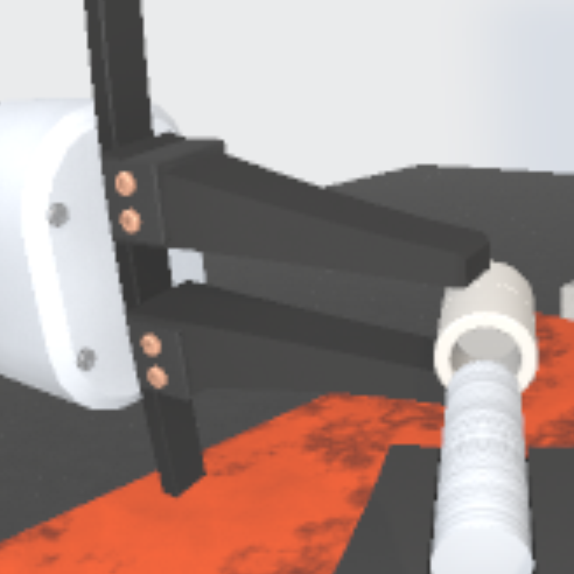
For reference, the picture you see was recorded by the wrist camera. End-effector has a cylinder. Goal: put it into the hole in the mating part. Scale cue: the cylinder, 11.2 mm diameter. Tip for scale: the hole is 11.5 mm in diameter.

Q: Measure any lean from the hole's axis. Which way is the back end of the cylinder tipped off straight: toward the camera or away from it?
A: The back end is tipped toward the camera.

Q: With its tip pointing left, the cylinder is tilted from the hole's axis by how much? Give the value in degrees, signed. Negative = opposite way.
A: 1.1
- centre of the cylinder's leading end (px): (483, 393)
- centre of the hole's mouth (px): (485, 361)
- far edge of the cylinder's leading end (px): (482, 425)
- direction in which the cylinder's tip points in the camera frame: [0.04, -0.41, 0.91]
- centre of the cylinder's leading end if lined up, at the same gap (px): (484, 390)
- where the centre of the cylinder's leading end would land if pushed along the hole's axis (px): (485, 364)
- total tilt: 2.1 degrees
